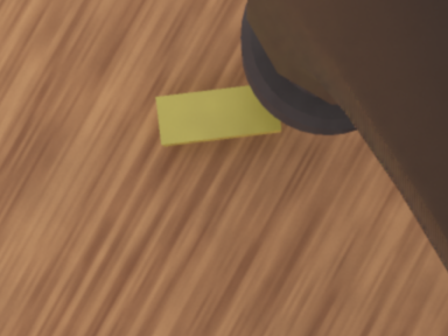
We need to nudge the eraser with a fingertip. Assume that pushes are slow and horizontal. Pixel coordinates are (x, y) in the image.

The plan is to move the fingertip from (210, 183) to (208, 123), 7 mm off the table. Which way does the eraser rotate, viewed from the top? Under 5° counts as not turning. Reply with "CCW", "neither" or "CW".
CW

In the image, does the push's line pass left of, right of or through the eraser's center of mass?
Left of it

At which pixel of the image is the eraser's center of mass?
(219, 114)

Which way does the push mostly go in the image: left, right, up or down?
up
